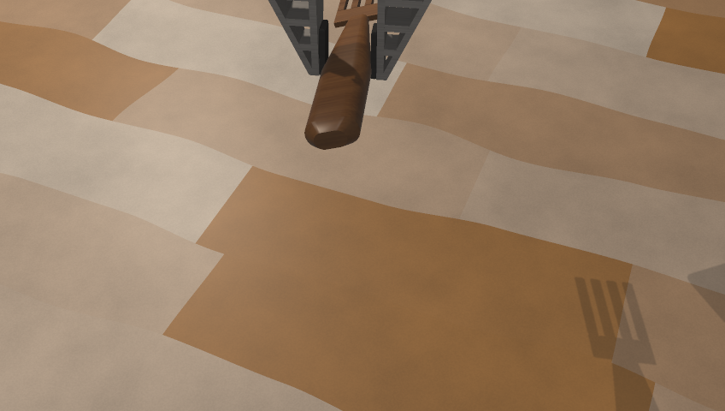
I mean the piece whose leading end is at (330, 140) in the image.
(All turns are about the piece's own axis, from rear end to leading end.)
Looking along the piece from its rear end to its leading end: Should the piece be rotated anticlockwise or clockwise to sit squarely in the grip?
Anticlockwise
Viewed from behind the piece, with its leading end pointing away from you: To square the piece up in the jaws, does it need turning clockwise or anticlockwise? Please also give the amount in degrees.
Anticlockwise, 16°
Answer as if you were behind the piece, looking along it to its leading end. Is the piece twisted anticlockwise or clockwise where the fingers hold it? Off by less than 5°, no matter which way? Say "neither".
Clockwise
